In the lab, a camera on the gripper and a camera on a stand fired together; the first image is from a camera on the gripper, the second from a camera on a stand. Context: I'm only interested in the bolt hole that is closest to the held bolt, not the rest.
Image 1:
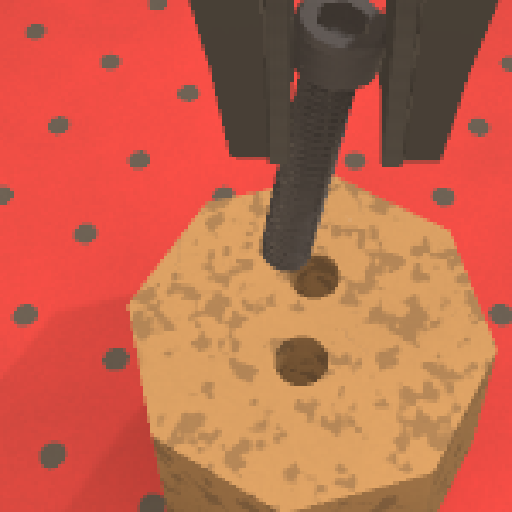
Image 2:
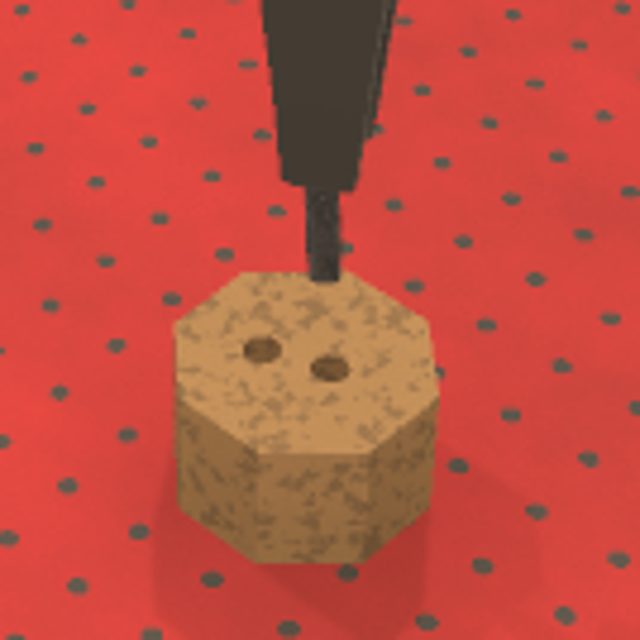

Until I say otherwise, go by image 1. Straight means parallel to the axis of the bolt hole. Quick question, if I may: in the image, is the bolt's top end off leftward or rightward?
It is off 9.1° rightward.
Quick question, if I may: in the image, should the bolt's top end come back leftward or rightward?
It should come back 9.1° leftward.
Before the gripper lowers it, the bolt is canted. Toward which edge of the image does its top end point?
Right
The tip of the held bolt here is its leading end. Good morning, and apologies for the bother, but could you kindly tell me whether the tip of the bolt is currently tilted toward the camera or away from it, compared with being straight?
Toward
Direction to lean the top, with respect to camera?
Toward the camera.
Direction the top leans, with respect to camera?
Away from the camera.
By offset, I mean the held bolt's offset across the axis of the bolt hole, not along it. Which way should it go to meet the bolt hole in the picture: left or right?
Right
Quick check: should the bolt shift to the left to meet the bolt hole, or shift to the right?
It should shift to the right.
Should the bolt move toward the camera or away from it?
toward
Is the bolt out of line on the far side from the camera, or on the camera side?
On the far side from the camera, 1.4 mm.
